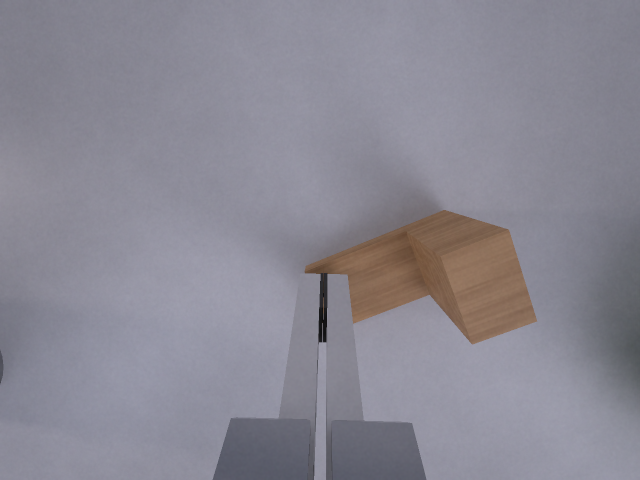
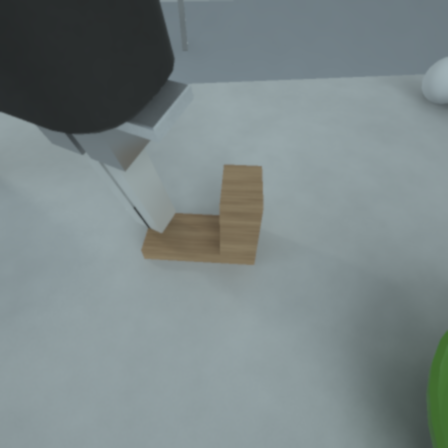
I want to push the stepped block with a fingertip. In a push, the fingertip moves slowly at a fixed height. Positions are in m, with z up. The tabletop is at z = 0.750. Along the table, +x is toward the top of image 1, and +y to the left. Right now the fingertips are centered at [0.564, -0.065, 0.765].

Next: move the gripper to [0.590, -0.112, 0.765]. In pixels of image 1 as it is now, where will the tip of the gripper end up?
[425, 237]

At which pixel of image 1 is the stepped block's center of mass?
[426, 270]

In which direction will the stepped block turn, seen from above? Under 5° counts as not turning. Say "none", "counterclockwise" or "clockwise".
clockwise
